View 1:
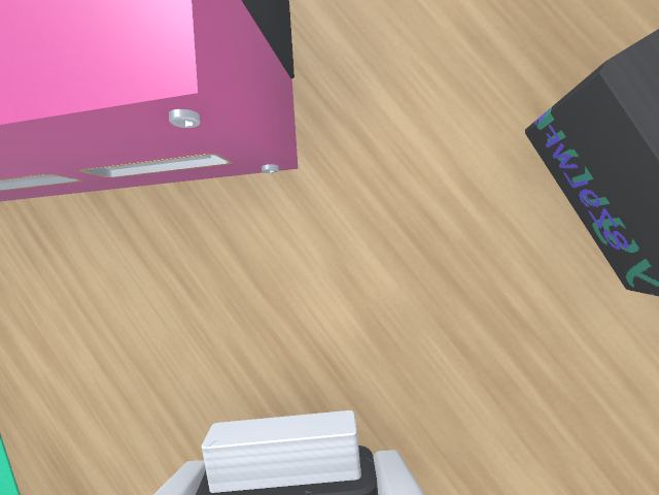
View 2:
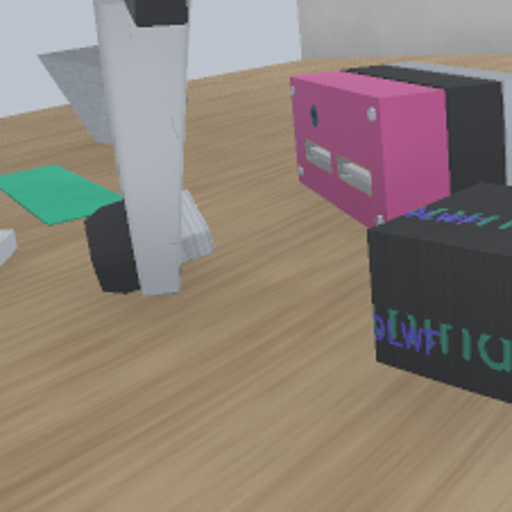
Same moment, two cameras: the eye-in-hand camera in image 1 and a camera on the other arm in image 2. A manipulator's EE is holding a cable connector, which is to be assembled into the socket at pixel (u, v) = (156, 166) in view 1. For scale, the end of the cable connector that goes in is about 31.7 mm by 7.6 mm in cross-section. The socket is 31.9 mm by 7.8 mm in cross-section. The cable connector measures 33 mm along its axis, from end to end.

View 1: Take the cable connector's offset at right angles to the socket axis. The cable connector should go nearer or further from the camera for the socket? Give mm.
Further, 12 mm.
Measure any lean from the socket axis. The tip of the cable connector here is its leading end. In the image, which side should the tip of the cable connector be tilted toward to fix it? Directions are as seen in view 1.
Right
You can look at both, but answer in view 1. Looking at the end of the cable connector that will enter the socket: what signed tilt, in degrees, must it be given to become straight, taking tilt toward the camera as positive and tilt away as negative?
-9°
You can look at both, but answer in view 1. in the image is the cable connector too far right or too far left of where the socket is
too far right
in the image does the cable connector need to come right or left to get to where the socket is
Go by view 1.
left
